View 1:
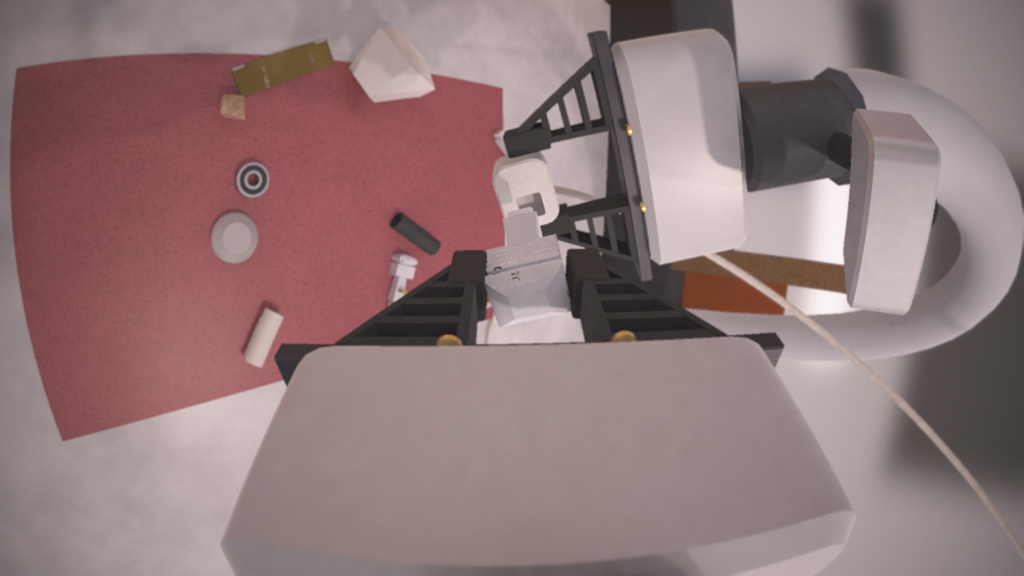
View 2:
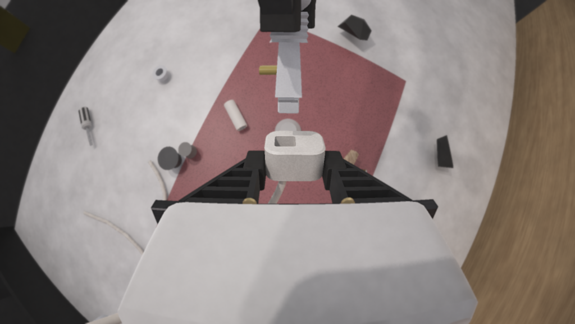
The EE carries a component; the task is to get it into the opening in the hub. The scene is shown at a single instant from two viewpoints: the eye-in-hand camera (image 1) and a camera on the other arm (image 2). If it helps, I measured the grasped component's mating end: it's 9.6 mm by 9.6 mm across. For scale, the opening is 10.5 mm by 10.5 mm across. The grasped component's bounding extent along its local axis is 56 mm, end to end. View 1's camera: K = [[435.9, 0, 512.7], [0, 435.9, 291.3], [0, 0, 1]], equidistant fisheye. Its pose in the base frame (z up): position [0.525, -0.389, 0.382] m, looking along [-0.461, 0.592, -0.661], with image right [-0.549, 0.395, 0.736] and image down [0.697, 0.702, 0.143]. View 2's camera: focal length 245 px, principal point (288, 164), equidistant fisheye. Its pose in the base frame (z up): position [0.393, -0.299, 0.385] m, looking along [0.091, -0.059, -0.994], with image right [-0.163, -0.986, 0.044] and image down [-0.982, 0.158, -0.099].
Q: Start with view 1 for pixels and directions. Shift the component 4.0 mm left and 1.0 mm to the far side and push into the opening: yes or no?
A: No. That move goes the wrong way. Move the component 4.0 mm right and 1.0 mm to the far side. Then push it straight in.

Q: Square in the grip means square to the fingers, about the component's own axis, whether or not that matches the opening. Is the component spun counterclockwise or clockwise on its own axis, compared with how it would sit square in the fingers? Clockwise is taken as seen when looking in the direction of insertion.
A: counterclockwise
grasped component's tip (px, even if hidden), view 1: (522, 220)
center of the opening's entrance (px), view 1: (530, 206)
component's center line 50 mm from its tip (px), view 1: (528, 292)
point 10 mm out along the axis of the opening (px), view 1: (532, 215)
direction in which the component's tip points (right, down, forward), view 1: [-0.02, -0.55, 0.84]
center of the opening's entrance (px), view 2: (285, 141)
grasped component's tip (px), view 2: (288, 109)
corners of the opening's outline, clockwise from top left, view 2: (274, 136), (295, 136), (296, 146), (274, 146)
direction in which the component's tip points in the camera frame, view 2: [-0.01, 0.83, 0.56]
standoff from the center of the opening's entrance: 15.2 mm
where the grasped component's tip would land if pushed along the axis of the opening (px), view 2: (288, 137)
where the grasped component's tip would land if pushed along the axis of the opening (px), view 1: (521, 205)

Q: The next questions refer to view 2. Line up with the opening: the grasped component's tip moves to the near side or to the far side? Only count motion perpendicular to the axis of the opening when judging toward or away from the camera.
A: near side

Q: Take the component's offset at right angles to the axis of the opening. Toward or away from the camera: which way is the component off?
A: Away from the camera
